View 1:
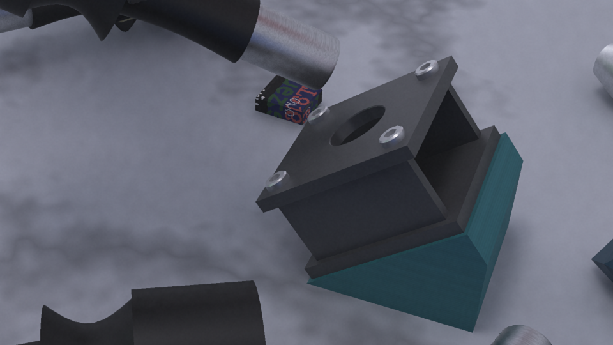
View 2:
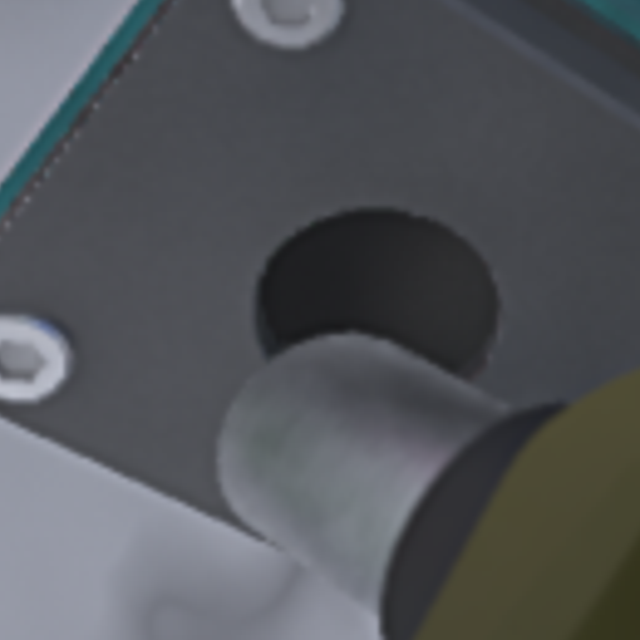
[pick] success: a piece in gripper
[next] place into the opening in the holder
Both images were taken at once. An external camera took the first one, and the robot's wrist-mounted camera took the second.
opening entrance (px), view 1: (357, 125)
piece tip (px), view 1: (326, 64)
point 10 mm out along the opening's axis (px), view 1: (336, 94)
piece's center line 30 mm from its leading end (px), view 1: (221, 18)
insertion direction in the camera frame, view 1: [0.54, 0.77, 0.33]
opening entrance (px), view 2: (379, 314)
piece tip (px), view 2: (326, 435)
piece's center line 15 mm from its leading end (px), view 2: (443, 508)
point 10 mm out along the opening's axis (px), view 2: (370, 371)
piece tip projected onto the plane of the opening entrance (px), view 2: (347, 327)
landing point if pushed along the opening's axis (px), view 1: (363, 119)

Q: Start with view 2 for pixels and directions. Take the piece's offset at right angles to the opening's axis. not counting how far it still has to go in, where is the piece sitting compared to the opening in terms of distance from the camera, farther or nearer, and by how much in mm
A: farther, 1 mm

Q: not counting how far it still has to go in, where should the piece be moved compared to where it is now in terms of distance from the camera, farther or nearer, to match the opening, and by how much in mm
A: nearer, 1 mm

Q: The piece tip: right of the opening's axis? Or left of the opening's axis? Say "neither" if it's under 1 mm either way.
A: left

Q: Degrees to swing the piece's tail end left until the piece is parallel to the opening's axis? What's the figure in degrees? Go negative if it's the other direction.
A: 30

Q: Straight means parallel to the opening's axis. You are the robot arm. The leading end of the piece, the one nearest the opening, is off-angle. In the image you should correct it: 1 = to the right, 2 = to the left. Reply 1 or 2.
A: 1

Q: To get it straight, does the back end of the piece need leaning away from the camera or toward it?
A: Away from the camera

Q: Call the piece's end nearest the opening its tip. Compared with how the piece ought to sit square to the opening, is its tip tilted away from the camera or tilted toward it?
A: Away from the camera

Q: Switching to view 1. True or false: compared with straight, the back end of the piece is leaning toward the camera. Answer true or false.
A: true

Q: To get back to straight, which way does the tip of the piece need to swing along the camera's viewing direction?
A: Toward the camera
